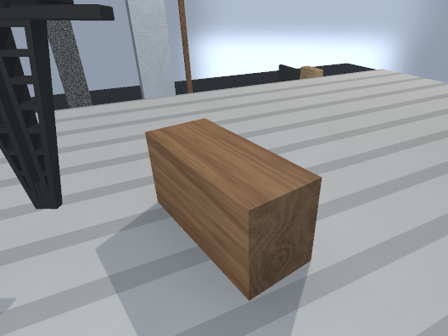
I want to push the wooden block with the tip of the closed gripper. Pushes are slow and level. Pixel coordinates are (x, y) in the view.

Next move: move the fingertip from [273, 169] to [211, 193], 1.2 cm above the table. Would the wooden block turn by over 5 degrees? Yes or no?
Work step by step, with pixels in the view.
In the view, it goes mostly left.
The center of mass is at [222, 192]. Projected to the push's height, it's at [223, 214].
The push's line passes above the center of mass.
Pushing left, above the center of mass, turns it counterclockwise.
Answer: Yes
